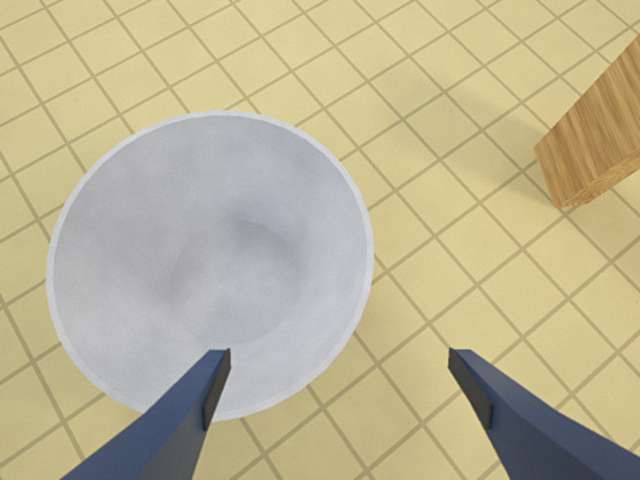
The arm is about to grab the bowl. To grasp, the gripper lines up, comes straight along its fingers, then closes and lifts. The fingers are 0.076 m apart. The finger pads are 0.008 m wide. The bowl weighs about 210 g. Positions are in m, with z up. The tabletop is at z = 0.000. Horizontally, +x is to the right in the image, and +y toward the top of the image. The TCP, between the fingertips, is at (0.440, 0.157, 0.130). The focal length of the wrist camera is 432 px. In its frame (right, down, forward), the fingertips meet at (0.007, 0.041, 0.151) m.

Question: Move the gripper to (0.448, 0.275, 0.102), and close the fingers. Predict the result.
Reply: The fingers miss it, and close on air.

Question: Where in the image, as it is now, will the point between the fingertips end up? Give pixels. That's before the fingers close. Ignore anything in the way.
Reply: (349, 117)

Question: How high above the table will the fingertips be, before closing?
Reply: 0.102 m

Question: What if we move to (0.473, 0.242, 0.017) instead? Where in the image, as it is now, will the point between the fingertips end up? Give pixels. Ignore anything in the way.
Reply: (377, 236)

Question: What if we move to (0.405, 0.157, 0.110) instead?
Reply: (247, 361)
